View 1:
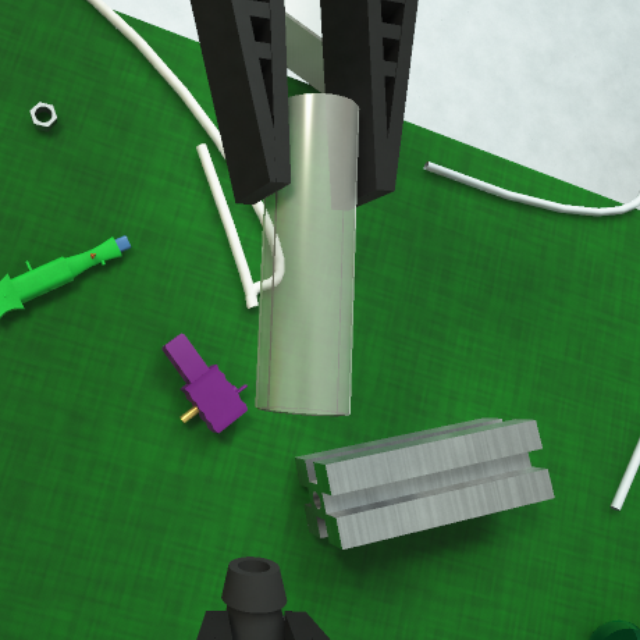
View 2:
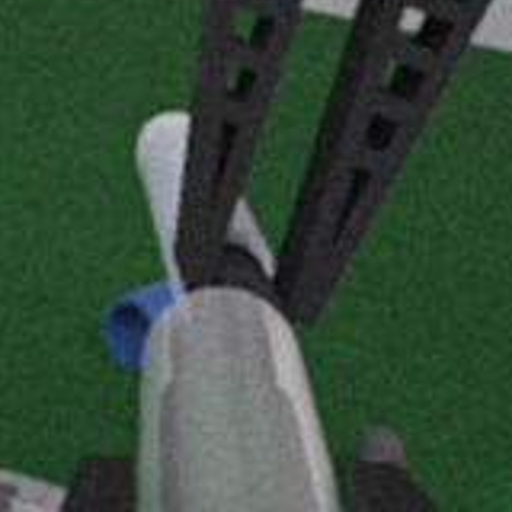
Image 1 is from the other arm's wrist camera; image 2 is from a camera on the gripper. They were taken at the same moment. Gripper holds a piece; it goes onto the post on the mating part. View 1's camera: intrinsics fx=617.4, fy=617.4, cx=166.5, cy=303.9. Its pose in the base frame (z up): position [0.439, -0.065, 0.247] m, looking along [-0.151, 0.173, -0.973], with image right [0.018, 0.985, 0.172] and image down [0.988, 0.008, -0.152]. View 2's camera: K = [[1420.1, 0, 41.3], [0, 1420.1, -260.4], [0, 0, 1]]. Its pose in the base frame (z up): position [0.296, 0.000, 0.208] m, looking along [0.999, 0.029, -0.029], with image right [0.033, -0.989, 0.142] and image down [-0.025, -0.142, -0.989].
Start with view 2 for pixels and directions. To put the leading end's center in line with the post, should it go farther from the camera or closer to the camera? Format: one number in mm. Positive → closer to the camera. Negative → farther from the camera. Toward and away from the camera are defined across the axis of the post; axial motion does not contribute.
-8.2

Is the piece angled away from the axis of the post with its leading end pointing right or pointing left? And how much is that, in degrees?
4° right

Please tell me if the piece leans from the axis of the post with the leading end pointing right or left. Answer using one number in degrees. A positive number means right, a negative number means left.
+4
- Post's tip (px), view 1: [253, 566]
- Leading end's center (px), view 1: [302, 411]
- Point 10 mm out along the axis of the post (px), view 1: [253, 509]
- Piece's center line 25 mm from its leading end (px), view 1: [307, 270]
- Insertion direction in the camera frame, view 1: [0.00, 1.00, -0.04]
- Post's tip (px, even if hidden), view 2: [247, 341]
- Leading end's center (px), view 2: [221, 367]
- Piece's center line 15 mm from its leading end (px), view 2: [228, 428]
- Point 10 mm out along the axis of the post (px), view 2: [258, 369]
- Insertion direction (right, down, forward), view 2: [0.02, 0.09, 1.00]
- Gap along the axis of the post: 28.3 mm
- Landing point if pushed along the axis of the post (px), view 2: [196, 286]
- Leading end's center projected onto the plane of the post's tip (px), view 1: [303, 575]
